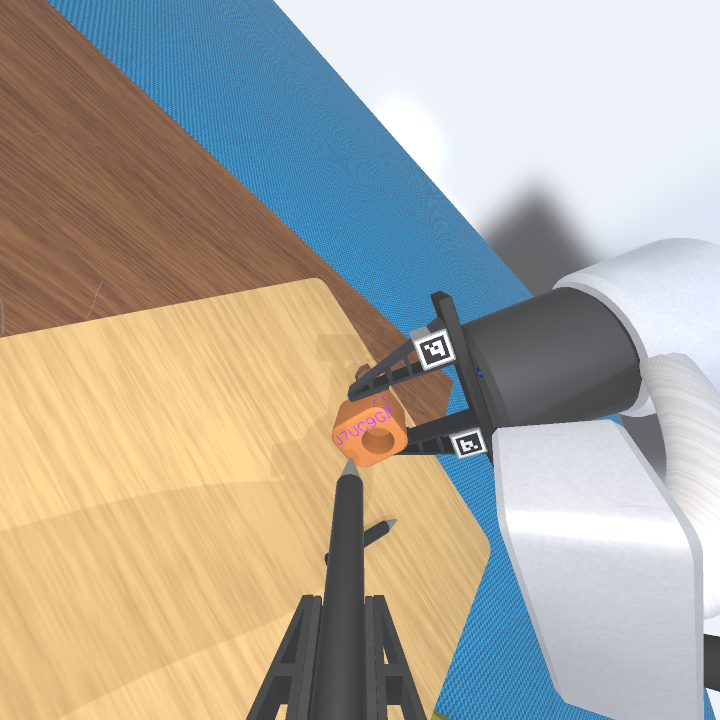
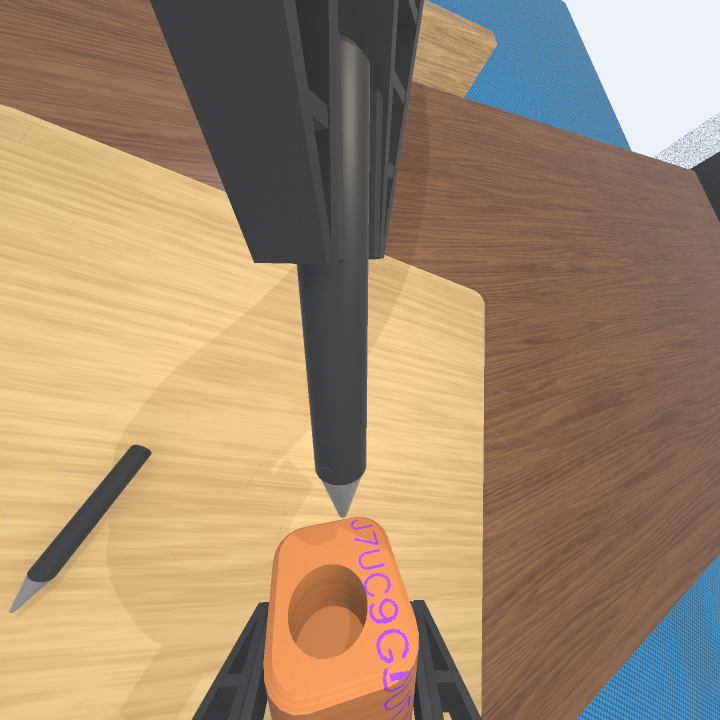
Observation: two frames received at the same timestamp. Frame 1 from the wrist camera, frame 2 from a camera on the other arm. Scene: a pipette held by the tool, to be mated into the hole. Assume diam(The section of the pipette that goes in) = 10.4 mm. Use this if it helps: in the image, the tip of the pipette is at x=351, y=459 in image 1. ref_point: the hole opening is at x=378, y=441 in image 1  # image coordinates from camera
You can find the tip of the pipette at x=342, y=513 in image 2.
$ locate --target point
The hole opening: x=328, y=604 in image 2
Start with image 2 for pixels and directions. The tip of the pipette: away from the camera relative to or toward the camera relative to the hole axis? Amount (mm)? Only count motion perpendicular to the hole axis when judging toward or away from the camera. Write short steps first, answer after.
Image 2: tip at x=342, y=513, hole at x=328, y=604
Image 1: tip at x=351, y=459, hole at x=378, y=441
Let g be the gap along the axis, d the offset away from image 2's camera, and s the offset to the right in image 2
s ≈ 4.3 mm
In image 2 it looks 16.1 mm out along the axis: 0.51 g + 0.86 d - 0.05 s = 16.1
In image 1 it looks -12.7 mm across the axis (right is positive): -0.85 d - 0.52 s = -12.7
Solving: g = 11.2 mm, d = 12.3 mm
Final answer: 12.3 mm away
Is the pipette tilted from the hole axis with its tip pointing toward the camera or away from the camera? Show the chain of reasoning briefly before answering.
Tip at x=342, y=513
50 mm back along its center line: x=335, y=317
If it were straight, that would be at x=335, y=312
The difference has a component of 3.7 px toward the camera
At about 0.74 px/mm, that's 3.7 / 0.74 = 5.0 mm
Its tail end leans asin(5.0 / 50) = 6° that way, so its tip points away from the camera
Final answer: away
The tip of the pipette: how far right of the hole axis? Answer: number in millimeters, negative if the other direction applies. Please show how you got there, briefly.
Tip at x=342, y=513, hole at x=328, y=604
Gap along the axis ≈ 11.4 mm
Pushed straight in, it lands at x=344, y=547
Its miss has a component of 18.3 px right
Scale that way ≈ 4.22 px/mm
Offset = 18.3 / 4.22 = 4.3 mm
Final answer: 4.3
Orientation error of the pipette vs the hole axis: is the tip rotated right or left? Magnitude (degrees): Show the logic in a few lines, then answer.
Tip at x=342, y=513
50 mm back along its center line: x=335, y=317
If it were straight, that would be at x=335, y=312
The difference has a component of 2.0 px left
At about 5.43 px/mm, that's 2.0 / 5.43 = 0.4 mm
Its tail end leans asin(0.4 / 50) = 0° that way
Final answer: 0 degrees
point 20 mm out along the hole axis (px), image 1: x=376, y=470
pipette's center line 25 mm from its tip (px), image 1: x=348, y=502
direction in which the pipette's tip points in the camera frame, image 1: [0.00, -0.33, 0.94]
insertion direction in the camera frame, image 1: [0.09, -0.37, 0.92]
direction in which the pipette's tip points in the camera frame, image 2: [0.00, 0.92, 0.39]
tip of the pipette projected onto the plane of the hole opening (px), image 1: x=353, y=443
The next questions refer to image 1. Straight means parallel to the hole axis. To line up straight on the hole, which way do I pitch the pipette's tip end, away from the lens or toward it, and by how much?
Toward the lens, 3°
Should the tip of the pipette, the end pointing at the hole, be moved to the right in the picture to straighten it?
Yes
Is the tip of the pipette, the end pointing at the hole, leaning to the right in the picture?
No
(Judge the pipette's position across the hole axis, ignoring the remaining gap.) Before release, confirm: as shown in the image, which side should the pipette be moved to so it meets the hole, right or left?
Right
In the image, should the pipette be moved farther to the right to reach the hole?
Yes
